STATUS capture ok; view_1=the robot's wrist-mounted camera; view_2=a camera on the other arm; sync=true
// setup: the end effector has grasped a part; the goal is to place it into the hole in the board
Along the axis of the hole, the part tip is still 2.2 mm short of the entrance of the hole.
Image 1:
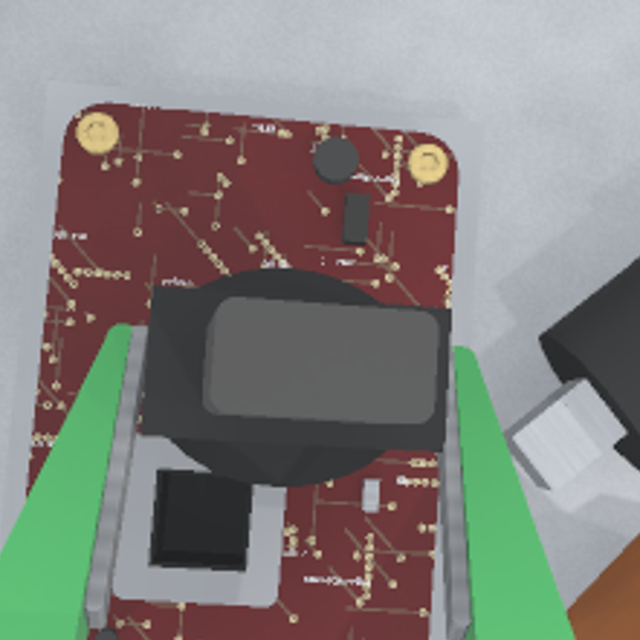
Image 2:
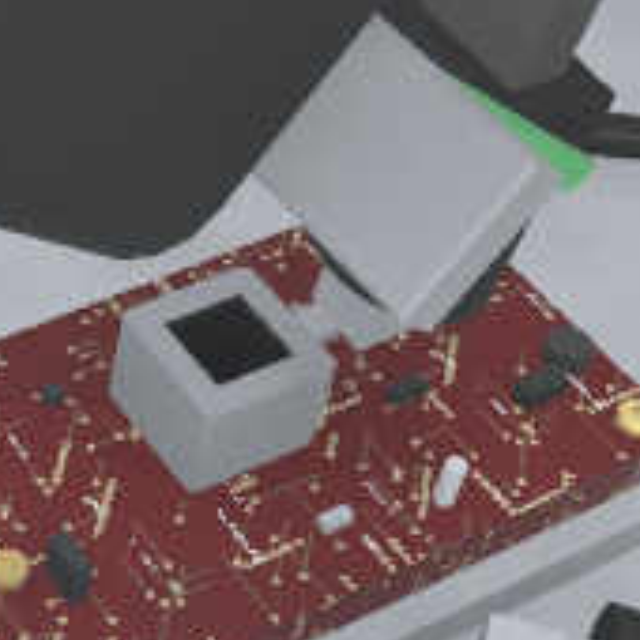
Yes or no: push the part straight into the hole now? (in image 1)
No. Tilt the part's rear end 5° left, pivoting on its tip. Shift the part 8 mm left and 19 mm down in the image. Then push it straight in.
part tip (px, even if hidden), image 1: (256, 386)
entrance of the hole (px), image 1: (201, 520)
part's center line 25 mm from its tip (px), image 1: (272, 380)
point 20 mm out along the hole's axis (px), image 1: (193, 533)
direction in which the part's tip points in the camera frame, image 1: [-0.19, 0.11, 0.98]
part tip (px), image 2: (364, 313)
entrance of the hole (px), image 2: (229, 339)
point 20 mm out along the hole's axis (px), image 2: (254, 241)
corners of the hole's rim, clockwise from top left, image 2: (169, 325), (238, 297), (289, 353), (218, 382)
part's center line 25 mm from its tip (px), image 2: (416, 197)
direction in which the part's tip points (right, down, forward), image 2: [-0.09, 0.61, 0.79]
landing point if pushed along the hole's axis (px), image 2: (361, 323)
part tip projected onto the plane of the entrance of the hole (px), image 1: (256, 387)
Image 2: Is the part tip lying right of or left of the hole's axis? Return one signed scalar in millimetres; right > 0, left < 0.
+18
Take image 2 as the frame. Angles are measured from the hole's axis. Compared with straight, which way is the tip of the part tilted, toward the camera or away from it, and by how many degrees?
Away from the camera, 3°
